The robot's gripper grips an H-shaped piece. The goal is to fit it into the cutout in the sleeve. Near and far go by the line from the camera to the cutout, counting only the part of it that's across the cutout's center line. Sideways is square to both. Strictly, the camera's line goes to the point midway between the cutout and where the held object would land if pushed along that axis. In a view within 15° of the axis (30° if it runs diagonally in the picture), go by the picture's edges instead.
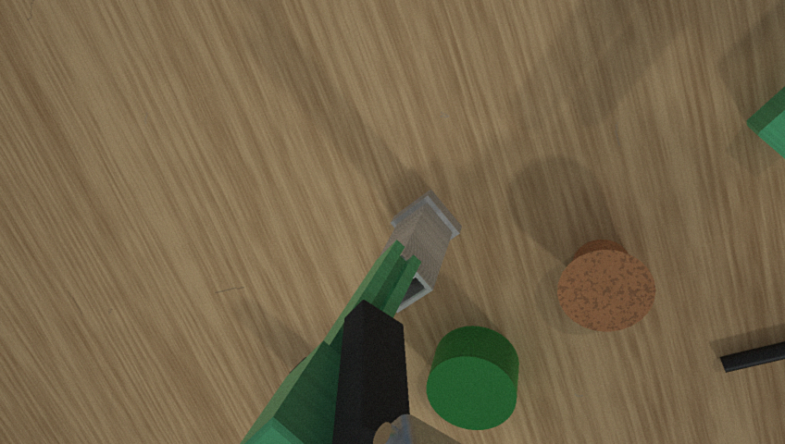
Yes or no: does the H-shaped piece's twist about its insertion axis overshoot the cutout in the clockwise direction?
No

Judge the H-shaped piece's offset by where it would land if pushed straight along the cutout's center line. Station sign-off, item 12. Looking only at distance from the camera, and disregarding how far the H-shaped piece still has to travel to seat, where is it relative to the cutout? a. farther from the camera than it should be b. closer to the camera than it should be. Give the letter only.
b

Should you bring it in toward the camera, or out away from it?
Out away from it

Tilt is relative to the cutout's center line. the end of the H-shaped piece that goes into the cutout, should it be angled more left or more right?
left
